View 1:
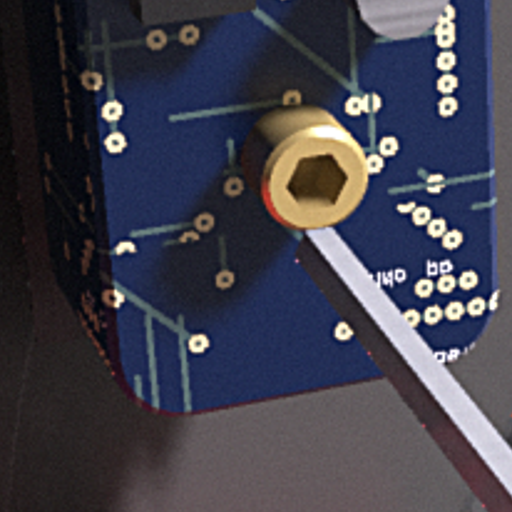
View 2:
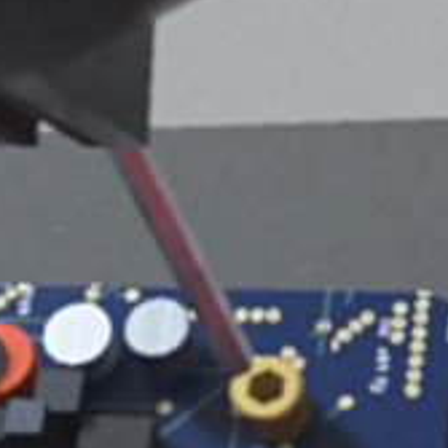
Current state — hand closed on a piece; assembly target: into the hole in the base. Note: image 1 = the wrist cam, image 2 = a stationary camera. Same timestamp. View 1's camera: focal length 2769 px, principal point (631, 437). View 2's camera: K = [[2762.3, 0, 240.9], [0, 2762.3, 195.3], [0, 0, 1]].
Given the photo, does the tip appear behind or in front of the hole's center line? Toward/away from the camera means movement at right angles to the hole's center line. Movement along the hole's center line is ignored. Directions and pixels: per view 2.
in front
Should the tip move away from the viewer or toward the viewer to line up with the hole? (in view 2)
away
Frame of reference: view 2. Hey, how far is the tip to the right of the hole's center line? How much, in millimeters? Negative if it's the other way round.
-1
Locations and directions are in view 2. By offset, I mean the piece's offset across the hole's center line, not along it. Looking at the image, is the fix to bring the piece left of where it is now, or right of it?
The fix is to bring it right.
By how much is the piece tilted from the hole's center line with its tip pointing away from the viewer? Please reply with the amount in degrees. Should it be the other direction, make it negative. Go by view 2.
0.9
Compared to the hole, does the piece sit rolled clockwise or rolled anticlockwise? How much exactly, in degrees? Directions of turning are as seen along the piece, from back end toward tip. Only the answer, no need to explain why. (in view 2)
0.0°
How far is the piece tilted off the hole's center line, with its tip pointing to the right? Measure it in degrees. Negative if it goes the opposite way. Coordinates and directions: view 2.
2.8
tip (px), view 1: (318, 249)
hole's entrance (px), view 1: (317, 182)
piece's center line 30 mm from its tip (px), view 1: (484, 461)
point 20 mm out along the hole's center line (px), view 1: (427, 309)
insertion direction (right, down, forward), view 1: [-0.40, -0.43, 0.81]
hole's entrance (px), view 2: (266, 386)
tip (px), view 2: (239, 363)
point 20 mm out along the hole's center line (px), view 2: (222, 276)
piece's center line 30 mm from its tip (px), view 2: (150, 192)
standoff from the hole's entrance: 10 mm
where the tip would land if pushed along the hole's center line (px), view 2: (260, 416)
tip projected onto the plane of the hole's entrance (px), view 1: (268, 188)
